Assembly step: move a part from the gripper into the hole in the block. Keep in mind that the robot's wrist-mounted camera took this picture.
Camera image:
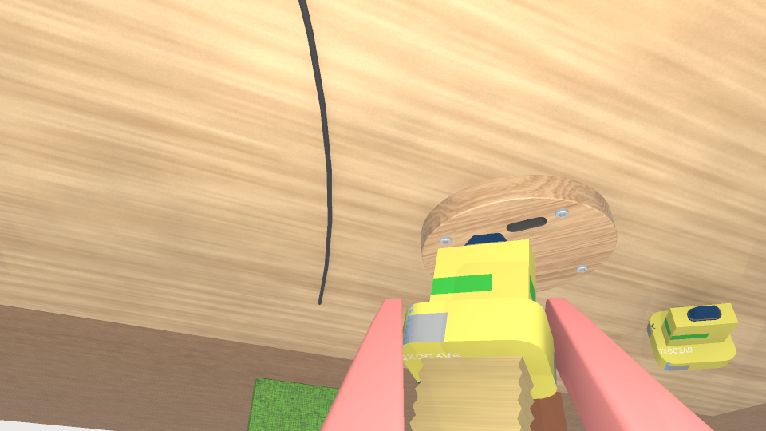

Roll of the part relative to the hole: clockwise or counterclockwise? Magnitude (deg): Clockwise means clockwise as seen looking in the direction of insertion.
clockwise, 3°
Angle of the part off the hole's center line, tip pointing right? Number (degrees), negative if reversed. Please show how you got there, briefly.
Tip at (487,238)
50 mm back along its center line: (477,370)
If it were straight, that would be at (504,382)
The difference has a component of 23.7 px left
At about 3.5 px/mm, that's 23.7 / 3.5 = 6.8 mm
Its rear end leans asin(6.8 / 50) = 8° that way, so its tip points right
=> +8
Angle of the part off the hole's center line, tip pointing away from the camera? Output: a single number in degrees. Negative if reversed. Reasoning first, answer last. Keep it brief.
If it were straight, the part would be seen about 59° from end-on
It's seen about 49° from end-on
Its rear end leans 59 - 49 = 10° closer to the camera, so its tip points farther from the camera
=> +10
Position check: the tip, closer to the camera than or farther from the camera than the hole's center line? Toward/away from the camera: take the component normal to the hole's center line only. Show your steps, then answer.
Tip at (487,238), hole at (526,224)
Gap along the axis ≈ 26.7 mm
Pushed straight in, it lands at (480,178)
Its miss has a component of 52.3 px closer to the camera
Scale that way ≈ 1.42 px/mm
Offset = 52.3 / 1.42 = 36.8 mm
=> closer
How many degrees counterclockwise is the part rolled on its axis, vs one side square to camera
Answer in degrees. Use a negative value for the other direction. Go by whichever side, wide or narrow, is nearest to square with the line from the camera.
+17
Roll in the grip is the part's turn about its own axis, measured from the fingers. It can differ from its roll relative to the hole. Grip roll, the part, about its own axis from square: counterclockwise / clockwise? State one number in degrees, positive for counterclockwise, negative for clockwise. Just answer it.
+20
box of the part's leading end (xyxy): [471, 232, 503, 243]
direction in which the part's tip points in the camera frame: [0.19, -0.72, 0.66]
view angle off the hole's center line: 58°
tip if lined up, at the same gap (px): (536,280)
